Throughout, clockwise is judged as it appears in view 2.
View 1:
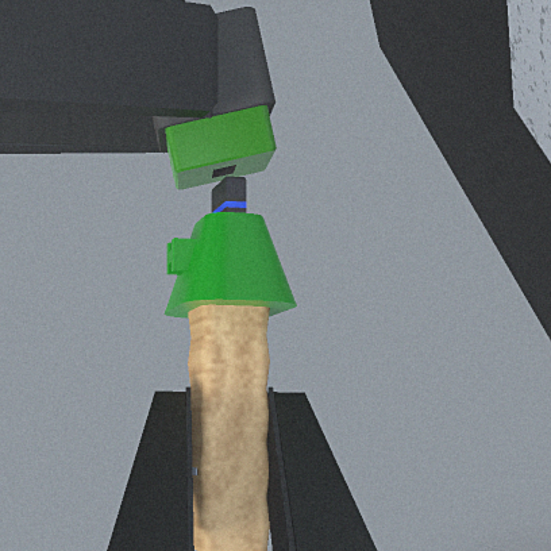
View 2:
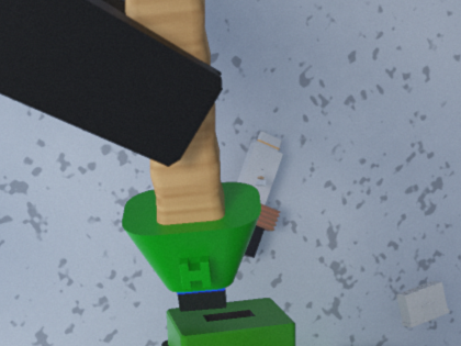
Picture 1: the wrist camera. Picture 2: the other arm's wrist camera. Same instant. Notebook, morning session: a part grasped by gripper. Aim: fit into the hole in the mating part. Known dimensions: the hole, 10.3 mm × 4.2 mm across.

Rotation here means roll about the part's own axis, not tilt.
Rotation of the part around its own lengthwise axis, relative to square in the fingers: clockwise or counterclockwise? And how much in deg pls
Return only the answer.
13° clockwise
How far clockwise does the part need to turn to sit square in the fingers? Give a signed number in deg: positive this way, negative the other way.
-13
